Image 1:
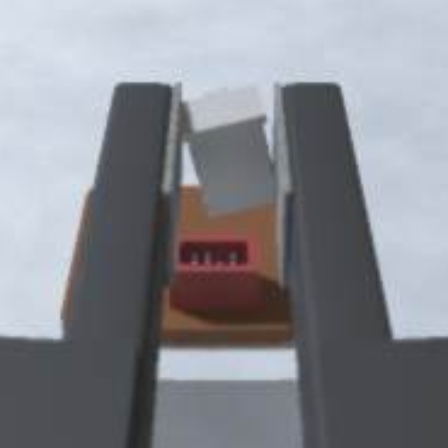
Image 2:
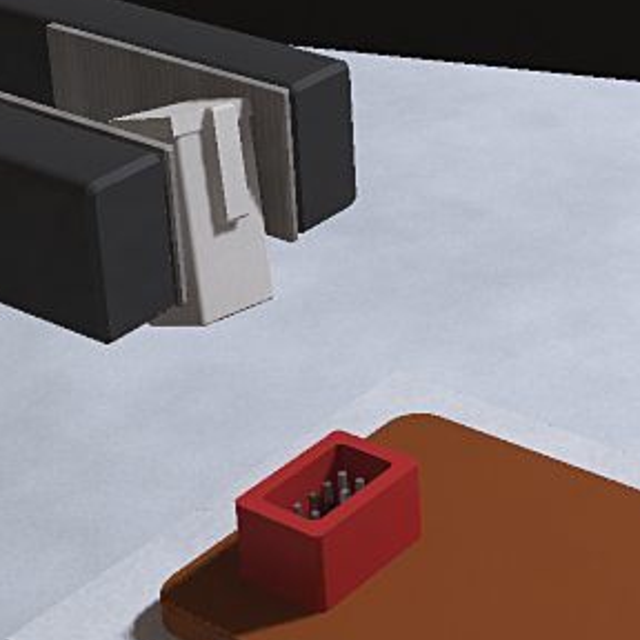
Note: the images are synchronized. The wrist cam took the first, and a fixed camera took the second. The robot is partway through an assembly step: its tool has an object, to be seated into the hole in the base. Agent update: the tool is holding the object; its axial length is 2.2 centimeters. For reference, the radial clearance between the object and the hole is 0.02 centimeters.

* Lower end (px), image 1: (241, 195)
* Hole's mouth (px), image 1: (213, 252)
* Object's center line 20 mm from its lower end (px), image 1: (221, 116)
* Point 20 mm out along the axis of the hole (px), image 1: (213, 167)
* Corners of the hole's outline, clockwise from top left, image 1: (180, 240), (248, 241), (248, 264), (178, 264)
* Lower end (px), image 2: (212, 312)
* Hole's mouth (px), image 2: (328, 481)
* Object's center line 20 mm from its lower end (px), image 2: (185, 124)
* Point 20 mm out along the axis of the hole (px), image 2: (317, 319)
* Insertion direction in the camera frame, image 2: [0.02, 0.91, 0.42]
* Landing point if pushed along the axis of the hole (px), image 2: (227, 474)
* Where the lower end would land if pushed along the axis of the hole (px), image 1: (240, 283)
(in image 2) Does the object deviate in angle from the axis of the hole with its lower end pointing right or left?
Right
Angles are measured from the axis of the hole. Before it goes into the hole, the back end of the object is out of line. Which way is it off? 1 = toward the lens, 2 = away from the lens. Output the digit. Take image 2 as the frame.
2
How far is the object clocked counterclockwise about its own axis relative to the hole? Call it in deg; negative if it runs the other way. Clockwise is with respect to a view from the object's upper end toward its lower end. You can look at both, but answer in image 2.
8.3
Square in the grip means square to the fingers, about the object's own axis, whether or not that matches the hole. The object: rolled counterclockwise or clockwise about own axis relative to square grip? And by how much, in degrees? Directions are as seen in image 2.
Counterclockwise, 9.6 deg
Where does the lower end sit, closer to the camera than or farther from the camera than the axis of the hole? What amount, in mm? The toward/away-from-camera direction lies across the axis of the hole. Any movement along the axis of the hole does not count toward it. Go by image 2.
Farther, 3.2 mm
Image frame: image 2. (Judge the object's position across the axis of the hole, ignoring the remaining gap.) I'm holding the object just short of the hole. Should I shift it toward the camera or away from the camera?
I should shift it toward the camera.
